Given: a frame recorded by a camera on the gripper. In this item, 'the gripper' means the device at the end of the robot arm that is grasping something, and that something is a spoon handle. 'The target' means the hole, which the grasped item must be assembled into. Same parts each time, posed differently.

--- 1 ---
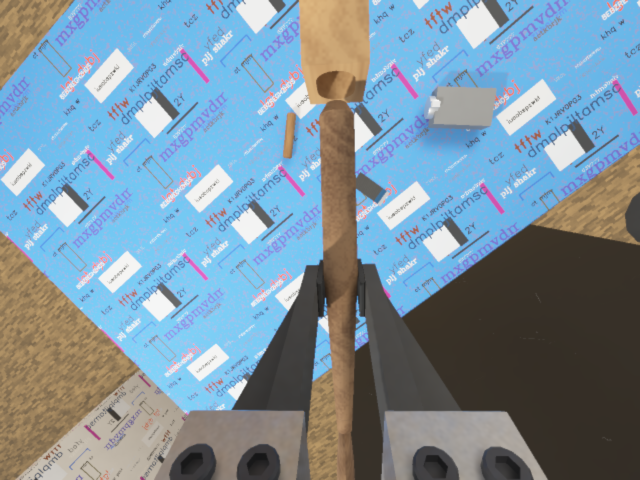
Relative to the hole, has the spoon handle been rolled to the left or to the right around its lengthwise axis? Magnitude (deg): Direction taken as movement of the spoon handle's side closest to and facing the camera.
0°
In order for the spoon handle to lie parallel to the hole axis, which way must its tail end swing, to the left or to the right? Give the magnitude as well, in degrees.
0°
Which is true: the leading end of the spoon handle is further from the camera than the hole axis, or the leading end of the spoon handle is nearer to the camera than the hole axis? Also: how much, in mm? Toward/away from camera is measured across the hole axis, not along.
0.0 mm
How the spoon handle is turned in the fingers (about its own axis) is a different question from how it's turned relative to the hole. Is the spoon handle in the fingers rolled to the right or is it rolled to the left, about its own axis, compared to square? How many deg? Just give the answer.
0°
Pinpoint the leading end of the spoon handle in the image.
(336, 107)
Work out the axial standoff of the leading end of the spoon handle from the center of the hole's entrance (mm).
6.2 mm

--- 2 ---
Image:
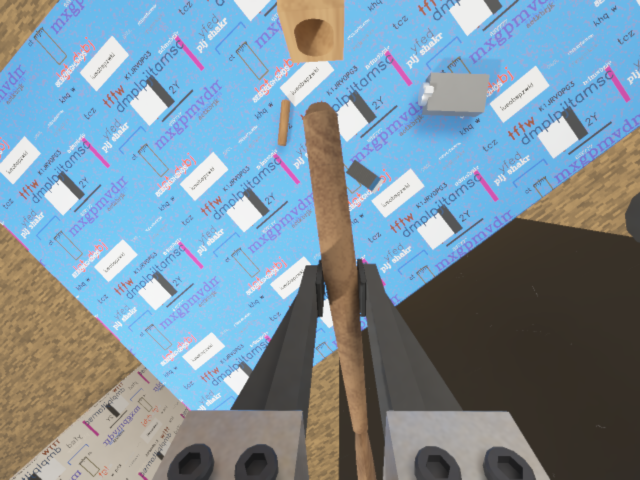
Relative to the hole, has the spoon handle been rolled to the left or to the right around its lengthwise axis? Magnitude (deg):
0°
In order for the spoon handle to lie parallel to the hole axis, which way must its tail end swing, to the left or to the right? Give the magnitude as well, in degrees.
left, 6°
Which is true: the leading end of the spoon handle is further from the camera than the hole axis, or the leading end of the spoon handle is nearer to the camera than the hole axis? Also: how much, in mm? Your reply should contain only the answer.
nearer, 1.7 mm
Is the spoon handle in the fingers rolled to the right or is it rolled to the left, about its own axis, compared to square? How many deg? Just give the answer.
0°
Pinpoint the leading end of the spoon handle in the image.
(319, 108)
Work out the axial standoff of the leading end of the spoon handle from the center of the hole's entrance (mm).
22.0 mm

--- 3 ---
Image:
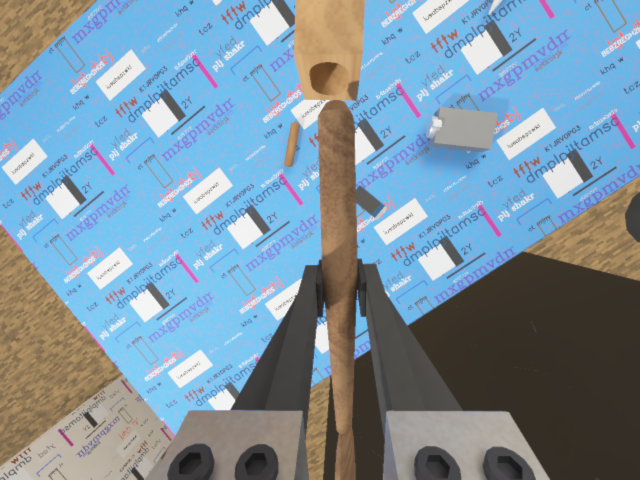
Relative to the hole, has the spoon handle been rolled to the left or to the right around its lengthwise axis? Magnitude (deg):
left, 8°
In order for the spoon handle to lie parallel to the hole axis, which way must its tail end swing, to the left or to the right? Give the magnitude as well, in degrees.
left, 4°
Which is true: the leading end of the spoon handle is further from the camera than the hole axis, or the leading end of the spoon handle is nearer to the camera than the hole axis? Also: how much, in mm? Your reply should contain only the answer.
further, 0.6 mm
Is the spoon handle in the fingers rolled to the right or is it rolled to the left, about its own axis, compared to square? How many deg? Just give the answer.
left, 8°
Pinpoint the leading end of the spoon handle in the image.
(336, 107)
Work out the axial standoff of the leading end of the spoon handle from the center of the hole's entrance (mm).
7.8 mm
